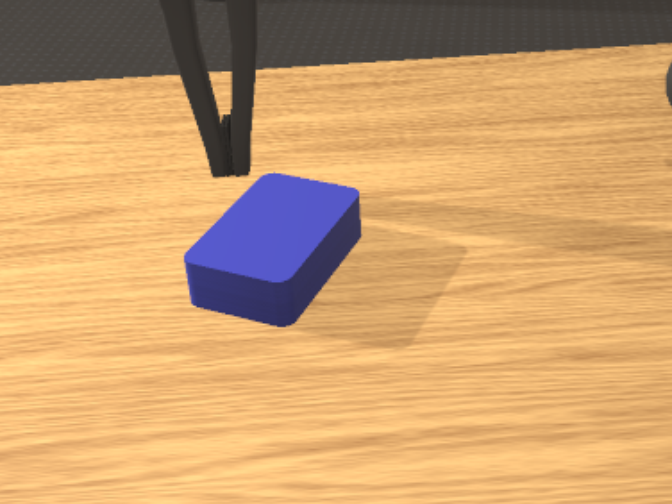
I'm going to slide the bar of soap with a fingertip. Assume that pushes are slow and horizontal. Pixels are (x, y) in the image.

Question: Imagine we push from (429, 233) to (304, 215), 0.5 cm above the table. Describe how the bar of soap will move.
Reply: It slides, and turns counterclockwise by about 35° (seen from above).
